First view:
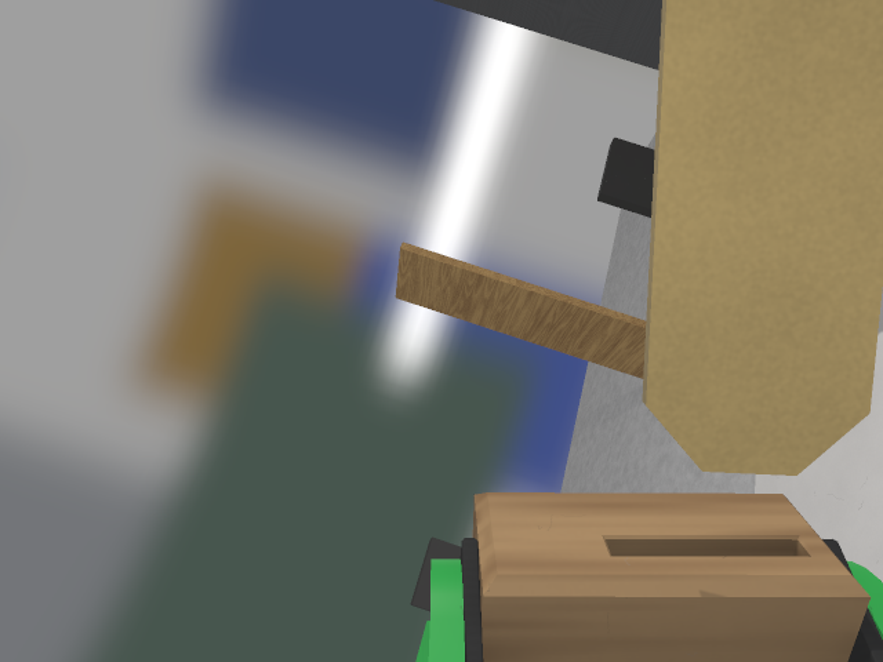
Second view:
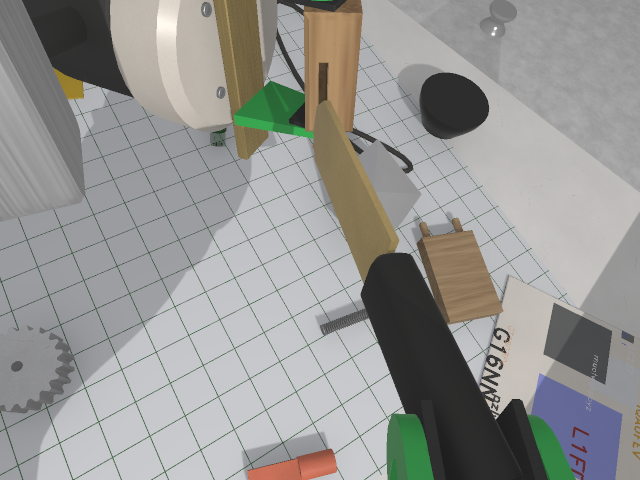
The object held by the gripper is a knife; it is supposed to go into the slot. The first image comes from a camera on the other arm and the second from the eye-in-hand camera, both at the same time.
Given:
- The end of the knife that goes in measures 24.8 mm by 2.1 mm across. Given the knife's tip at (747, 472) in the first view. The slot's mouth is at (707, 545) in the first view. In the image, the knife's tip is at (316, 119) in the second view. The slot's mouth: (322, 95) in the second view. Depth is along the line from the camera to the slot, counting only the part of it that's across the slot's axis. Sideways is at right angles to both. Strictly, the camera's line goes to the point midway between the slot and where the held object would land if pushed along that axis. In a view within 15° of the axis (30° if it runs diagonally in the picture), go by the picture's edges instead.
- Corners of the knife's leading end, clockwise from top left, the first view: (699, 468), (792, 472), (796, 475), (702, 471)
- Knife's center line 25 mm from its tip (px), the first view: (762, 262)
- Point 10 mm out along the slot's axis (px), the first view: (721, 482)
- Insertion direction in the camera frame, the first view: [-0.01, 0.93, 0.38]
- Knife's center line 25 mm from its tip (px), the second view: (335, 162)
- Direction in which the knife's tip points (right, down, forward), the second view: [-0.25, -0.74, 0.62]
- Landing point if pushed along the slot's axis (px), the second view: (316, 99)
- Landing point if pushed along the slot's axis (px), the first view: (726, 558)
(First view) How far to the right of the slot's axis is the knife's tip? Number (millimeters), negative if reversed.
3
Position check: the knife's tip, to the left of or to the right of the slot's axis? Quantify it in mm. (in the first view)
3 mm right
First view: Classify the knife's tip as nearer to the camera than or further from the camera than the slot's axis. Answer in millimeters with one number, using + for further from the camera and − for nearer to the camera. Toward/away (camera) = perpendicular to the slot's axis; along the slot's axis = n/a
-1
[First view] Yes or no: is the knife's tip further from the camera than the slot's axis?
No
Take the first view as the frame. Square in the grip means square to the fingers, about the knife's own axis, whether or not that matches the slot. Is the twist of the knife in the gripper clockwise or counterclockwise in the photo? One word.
clockwise
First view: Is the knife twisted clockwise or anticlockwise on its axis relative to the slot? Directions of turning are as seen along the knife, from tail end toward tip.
Clockwise
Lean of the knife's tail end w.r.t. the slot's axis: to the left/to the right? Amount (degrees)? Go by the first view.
8° left
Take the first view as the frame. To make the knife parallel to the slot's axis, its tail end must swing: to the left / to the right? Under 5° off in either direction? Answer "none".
Right
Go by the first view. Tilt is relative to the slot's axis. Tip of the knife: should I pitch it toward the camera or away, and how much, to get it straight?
Away, 13°
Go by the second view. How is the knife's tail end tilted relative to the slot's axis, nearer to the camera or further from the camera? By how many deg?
0°
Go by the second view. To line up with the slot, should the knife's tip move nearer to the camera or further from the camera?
Nearer
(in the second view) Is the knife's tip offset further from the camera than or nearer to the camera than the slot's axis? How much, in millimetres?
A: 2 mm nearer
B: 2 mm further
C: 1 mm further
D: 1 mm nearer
B
